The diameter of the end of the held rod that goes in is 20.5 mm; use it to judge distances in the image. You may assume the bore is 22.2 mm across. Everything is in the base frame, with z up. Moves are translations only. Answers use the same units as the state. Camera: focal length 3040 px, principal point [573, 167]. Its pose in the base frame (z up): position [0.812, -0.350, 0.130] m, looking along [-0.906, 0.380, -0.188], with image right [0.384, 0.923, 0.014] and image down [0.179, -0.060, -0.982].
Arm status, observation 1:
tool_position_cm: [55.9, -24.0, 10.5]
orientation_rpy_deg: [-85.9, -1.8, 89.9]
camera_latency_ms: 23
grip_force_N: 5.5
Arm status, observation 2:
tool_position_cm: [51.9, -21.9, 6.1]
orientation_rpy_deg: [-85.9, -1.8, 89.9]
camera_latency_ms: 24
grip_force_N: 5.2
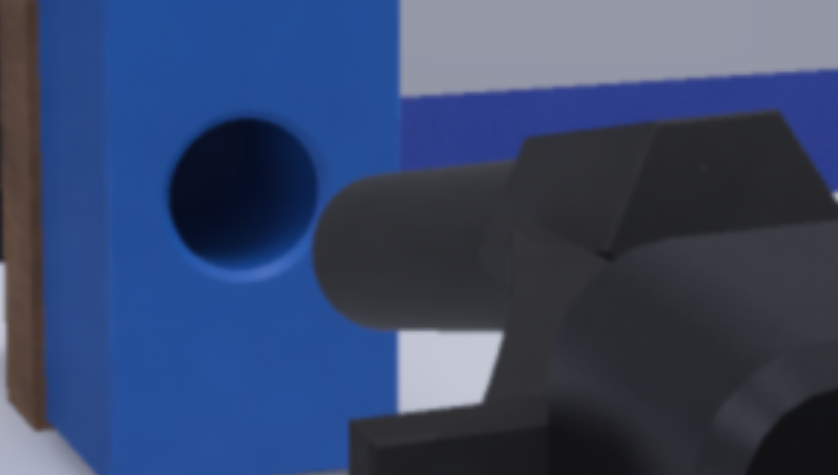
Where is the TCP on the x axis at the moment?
51.9
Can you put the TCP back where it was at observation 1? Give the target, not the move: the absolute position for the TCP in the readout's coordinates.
[55.9, -24.0, 10.5]
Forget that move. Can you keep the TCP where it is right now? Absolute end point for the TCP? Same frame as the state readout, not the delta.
[51.9, -21.9, 6.1]
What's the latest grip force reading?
5.2 N
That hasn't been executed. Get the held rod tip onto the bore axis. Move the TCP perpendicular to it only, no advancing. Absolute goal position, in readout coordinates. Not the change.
[51.9, -22.5, 6.1]
